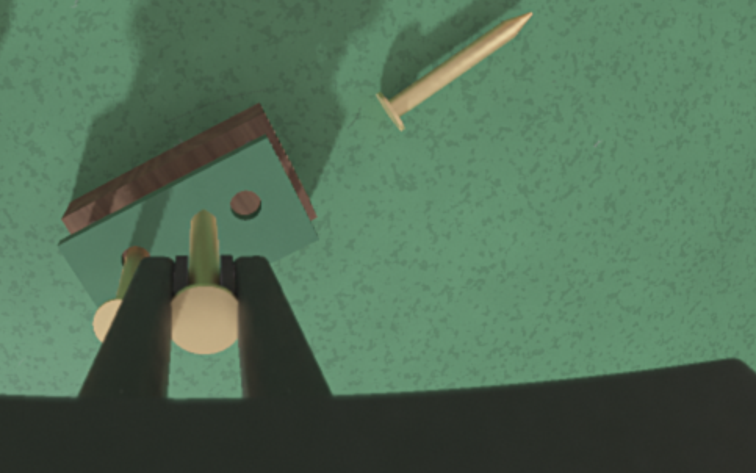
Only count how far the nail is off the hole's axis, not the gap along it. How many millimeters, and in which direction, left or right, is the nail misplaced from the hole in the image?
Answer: 10.0 mm, left
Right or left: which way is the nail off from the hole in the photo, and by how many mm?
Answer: Left, 10.0 mm
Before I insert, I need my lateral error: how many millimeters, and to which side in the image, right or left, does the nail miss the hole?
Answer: 10.0 mm, left
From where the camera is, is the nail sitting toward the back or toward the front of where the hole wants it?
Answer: front
